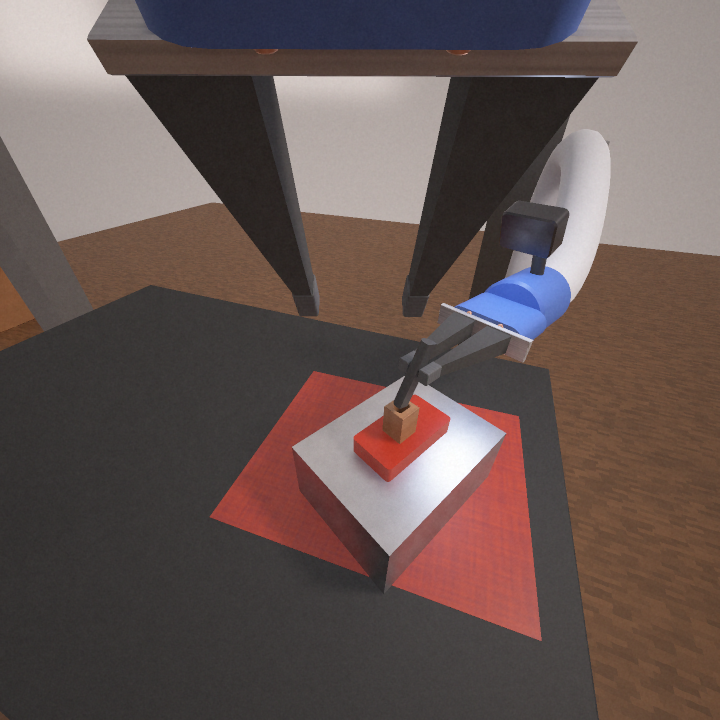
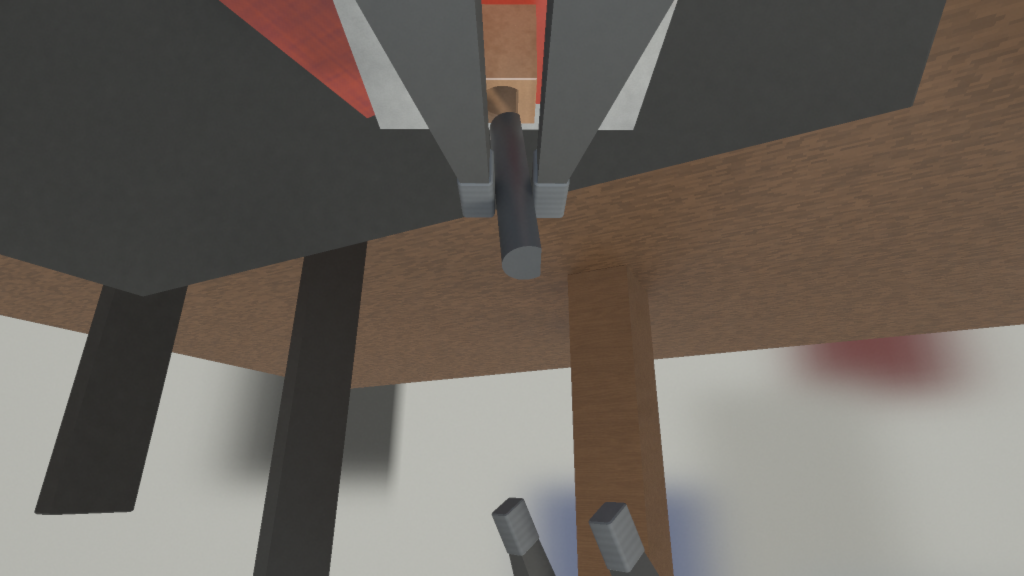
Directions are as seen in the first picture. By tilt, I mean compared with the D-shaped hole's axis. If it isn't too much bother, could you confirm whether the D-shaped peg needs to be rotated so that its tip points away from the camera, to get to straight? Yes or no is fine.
Yes
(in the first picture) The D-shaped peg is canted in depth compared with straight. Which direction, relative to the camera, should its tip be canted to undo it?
Away from the camera
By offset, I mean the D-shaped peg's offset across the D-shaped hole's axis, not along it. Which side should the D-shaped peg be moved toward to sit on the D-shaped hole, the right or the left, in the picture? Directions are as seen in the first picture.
right
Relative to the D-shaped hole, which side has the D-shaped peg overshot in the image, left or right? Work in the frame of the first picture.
Left
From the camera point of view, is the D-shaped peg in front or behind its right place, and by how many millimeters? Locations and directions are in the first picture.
In front, 5.1 mm
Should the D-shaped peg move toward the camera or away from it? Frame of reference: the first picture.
away
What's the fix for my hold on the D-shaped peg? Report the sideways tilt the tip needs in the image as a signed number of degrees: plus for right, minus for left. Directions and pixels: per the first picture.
15°
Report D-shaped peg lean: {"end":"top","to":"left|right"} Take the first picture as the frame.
{"end":"top","to":"right"}
